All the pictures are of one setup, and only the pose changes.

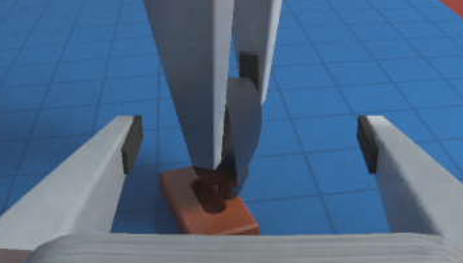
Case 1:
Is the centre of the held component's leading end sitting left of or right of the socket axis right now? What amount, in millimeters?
Right, 8.4 mm
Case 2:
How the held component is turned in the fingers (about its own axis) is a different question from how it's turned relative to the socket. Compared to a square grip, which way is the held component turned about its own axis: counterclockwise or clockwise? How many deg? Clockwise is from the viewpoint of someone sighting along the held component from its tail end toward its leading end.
Counterclockwise, 4.9°
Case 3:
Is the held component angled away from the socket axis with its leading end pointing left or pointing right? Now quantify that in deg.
Right, 4.1°

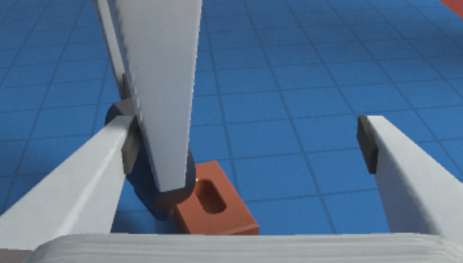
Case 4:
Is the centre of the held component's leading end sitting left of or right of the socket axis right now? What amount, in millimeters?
Left, 16.5 mm
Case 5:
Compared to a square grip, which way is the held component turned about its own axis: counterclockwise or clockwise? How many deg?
Counterclockwise, 13.9°
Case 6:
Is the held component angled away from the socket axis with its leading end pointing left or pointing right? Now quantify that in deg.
Left, 1.2°

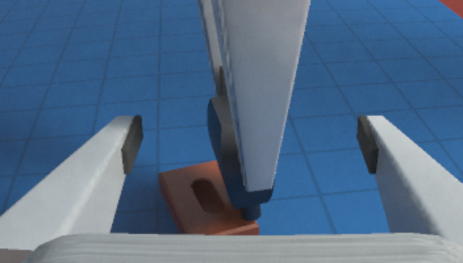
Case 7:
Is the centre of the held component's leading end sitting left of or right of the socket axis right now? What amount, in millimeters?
Right, 11.6 mm
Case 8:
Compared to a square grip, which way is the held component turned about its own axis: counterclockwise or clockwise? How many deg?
Counterclockwise, 0.3°
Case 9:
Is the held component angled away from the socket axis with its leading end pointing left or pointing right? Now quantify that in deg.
Right, 6.2°

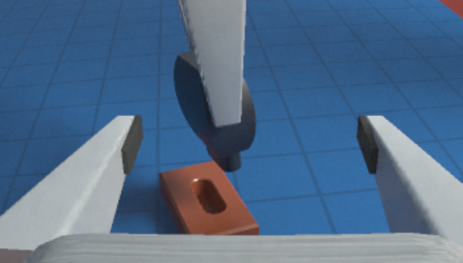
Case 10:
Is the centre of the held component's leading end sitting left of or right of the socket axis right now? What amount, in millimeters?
Right, 5.6 mm
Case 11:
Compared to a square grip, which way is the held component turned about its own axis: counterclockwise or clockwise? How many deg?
Counterclockwise, 12.0°
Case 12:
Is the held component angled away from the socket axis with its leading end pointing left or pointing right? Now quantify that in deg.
Right, 7.9°

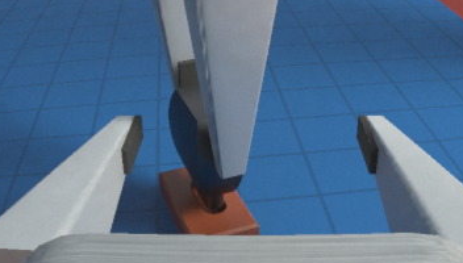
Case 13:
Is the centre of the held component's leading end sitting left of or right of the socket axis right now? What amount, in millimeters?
0.0 mm
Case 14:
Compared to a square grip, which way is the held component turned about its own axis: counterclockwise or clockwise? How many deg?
0.0°
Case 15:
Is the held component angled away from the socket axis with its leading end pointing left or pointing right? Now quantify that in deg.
0.0°
